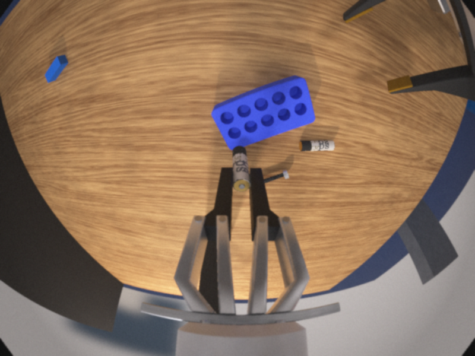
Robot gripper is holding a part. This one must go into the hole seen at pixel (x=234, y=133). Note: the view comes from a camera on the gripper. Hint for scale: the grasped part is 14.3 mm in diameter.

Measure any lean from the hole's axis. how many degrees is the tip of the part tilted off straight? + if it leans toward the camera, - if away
+4°
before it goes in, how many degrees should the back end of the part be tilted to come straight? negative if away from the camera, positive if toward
+4°
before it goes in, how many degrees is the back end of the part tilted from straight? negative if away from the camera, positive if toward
-4°
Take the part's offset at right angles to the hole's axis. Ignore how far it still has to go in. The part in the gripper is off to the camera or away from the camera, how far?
Away from the camera, 7.0 mm.
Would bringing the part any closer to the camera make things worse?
No
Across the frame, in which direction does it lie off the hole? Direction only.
right
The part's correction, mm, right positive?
-5.1 mm
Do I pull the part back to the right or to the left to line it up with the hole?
left
